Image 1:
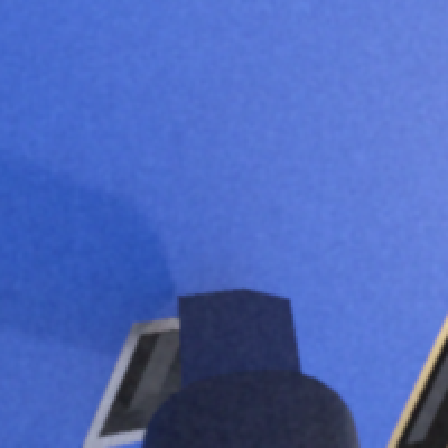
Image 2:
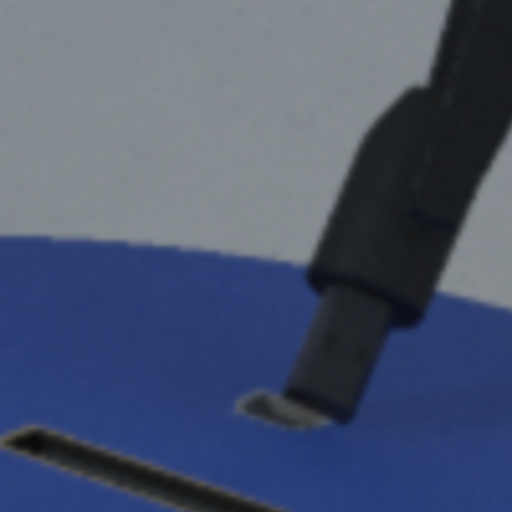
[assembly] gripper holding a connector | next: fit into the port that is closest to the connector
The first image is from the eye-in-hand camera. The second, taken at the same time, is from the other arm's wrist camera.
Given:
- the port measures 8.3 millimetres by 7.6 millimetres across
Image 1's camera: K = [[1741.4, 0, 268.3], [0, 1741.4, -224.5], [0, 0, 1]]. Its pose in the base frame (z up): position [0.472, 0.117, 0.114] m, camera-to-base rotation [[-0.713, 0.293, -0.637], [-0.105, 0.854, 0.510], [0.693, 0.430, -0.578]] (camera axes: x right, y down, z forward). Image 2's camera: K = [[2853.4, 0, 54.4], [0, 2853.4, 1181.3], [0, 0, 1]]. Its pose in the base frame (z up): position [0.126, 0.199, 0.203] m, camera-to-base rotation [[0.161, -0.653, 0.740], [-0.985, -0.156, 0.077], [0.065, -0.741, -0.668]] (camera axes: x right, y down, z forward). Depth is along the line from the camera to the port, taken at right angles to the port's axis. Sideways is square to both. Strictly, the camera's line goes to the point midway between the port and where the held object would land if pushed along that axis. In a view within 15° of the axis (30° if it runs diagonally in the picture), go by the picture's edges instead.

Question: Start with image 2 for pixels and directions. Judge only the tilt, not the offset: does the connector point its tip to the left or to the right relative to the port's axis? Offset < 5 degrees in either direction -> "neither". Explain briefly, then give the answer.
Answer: Tip at (318, 405)
20 mm back along its center line: (391, 231)
If it were straight, that would be at (357, 217)
The difference has a component of 37.5 px to the right
At about 9.51 px/mm, that's 37.5 / 9.51 = 3.9 mm
Its tail end leans asin(3.9 / 20) = 11° that way, so its tip points to the left
=> Left
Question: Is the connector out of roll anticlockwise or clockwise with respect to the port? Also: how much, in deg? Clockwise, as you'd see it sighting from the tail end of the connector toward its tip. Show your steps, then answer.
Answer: Across its tip, its midline runs from (284, 390) to (352, 421)
Matched to the port, that would run from (285, 395) to (351, 416)
So it's rolled about 26° anticlockwise
=> Anticlockwise, 26 degrees
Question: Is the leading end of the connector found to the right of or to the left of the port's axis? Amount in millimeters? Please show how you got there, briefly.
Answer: Tip at (318, 405), port at (281, 412)
Gap along the axis ≈ 2.7 mm
Pushed straight in, it lands at (313, 430)
Its miss has a component of 34.8 px to the right
Scale that way ≈ 9.23 px/mm
Offset = 34.8 / 9.23 = 3.8 mm
=> Right, 3.8 mm
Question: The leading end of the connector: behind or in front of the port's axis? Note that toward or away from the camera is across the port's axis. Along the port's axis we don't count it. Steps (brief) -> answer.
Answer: Image 2: tip at (318, 405), port at (281, 412)
Image 1: tip at (238, 339), port at (163, 378)
Let g be the gap along the axis, d the offset away from image 2's camera, and s the offset to the right in image 2
s ≈ 3.8 mm
In image 2 it looks 1.4 mm out along the axis: 0.95 g + 0.3 d = 1.4
In image 1 it looks 5.3 mm across the axis (right is positive): -0.89 d + 0.46 s = 5.3
Solving: g = 2.7 mm, d = -4.0 mm
=> In front
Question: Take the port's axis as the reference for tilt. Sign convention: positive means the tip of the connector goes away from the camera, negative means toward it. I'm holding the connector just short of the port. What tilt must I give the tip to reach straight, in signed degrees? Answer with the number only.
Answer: 31
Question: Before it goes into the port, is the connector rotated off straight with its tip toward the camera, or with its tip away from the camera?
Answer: It's rotated with its tip toward the camera.
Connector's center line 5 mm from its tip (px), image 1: (243, 387)
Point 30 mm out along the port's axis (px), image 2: (337, 130)
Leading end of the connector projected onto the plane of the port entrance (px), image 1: (215, 313)
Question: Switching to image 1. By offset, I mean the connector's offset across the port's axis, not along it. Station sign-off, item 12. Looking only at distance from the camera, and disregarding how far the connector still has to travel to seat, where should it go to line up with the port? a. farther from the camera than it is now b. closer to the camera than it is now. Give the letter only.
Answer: a
